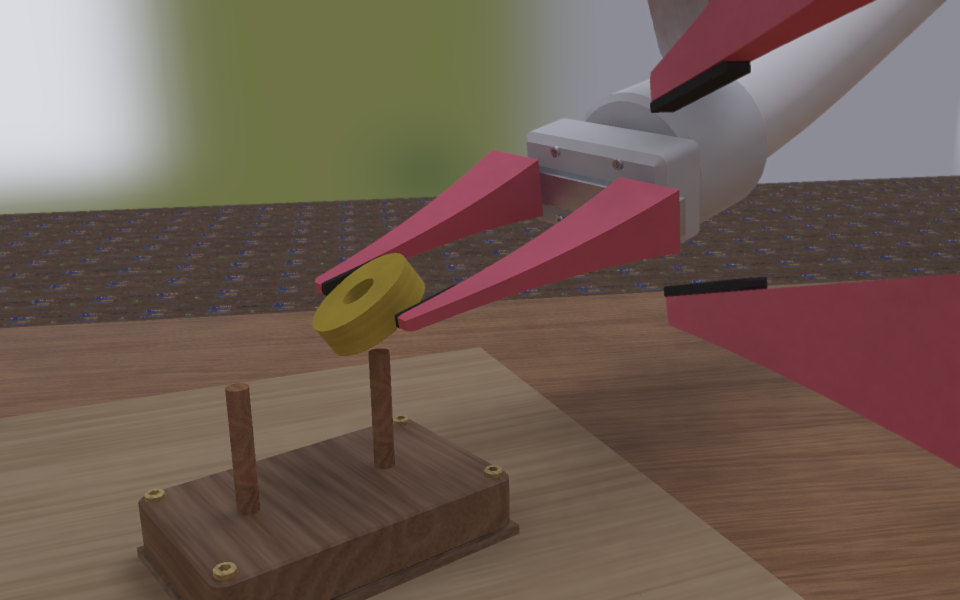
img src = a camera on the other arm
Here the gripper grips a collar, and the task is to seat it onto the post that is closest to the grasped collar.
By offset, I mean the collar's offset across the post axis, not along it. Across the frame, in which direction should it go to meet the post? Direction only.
left

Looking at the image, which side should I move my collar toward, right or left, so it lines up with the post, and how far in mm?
Left, 0.7 mm

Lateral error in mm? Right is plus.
0.7 mm

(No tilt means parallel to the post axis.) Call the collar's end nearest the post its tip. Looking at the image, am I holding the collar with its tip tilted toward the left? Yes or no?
No

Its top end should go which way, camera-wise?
Away from the camera.

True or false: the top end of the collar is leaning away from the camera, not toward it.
False

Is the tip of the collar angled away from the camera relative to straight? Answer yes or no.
yes
